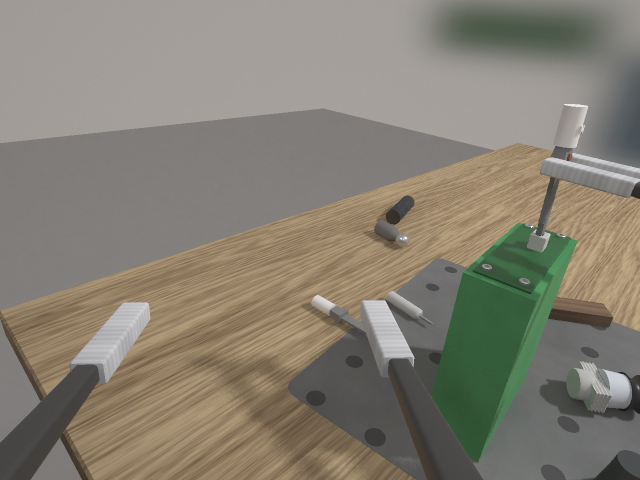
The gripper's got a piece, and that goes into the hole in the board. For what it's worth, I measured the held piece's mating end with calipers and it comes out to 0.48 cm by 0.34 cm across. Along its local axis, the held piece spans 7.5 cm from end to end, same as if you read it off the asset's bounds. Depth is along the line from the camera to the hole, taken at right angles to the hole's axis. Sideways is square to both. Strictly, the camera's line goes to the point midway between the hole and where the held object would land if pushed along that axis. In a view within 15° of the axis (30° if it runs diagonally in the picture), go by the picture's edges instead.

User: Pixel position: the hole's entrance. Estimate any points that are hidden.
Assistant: (540, 233)
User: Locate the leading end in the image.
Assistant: (539, 234)
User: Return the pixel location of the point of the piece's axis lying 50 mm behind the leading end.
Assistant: (562, 152)
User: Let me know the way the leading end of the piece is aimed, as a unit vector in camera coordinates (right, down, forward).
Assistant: [-0.04, 0.90, 0.43]
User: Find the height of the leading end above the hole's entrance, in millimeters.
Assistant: 0.2 mm
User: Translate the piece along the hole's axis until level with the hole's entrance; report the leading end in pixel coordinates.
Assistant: (539, 234)
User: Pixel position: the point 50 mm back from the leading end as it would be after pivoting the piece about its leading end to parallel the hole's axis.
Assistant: (566, 153)
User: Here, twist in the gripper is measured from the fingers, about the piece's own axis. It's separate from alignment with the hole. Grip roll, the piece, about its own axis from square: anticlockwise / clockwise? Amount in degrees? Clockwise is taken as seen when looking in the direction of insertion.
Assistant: Hard to tell from this view: probably between 11° clockwise and 42° anticlockwise. A closer look or another angle would help.
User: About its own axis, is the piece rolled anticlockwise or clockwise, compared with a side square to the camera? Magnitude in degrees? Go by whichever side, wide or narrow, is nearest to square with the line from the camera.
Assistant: Unclear from this view: somewhere between 42° clockwise and 10° anticlockwise. A closer look or another angle would help.
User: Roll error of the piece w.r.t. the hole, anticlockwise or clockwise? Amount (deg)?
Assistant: Unclear from this view: somewhere between 38° clockwise and 15° anticlockwise. I'd look again from closer, or from another side.
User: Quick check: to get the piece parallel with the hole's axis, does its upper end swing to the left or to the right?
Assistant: Right
